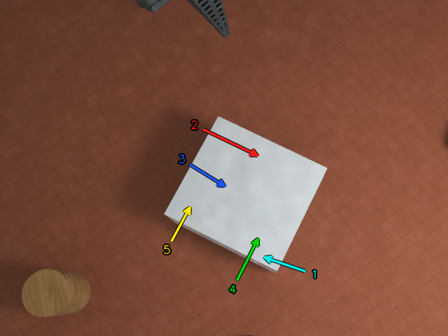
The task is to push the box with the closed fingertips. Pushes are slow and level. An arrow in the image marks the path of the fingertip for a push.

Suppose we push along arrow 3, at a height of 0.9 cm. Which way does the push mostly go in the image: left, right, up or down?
right

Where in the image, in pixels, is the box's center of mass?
(247, 197)

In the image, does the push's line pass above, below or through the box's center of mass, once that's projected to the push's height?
Through it

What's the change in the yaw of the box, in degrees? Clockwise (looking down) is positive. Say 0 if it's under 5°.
0
